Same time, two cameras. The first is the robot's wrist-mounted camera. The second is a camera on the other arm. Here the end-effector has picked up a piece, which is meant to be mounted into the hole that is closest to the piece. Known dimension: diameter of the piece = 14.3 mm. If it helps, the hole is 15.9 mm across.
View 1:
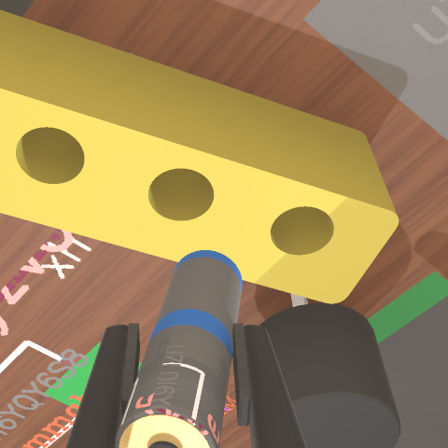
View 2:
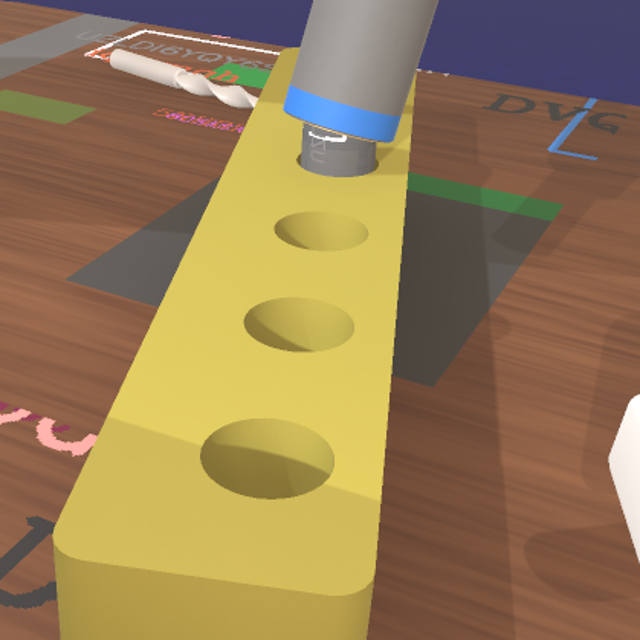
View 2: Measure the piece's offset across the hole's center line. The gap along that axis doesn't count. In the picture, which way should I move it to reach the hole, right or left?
left
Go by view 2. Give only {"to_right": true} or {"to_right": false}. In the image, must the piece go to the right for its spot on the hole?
{"to_right": false}
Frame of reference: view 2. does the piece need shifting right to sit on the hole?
no
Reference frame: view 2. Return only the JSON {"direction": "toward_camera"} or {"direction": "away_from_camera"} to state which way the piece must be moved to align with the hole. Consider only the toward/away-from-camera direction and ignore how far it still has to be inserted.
{"direction": "away_from_camera"}
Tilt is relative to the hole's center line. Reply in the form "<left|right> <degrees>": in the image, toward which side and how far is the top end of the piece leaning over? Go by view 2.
right 13
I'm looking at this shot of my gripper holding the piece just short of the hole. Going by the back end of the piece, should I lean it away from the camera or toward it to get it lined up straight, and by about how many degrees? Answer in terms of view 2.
Toward the camera, 13°
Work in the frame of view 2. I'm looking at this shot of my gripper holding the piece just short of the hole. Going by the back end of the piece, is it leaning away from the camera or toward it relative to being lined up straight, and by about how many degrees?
Away from the camera, 13°
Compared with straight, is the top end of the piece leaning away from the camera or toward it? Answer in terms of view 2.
Away
